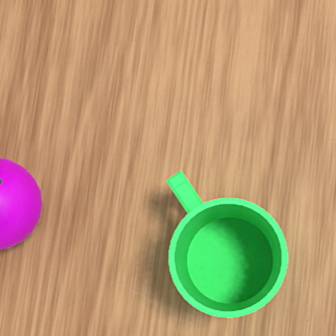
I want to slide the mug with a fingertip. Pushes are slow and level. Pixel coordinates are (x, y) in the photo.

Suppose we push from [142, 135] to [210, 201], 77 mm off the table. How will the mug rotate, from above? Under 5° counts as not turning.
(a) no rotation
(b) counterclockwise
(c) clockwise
c
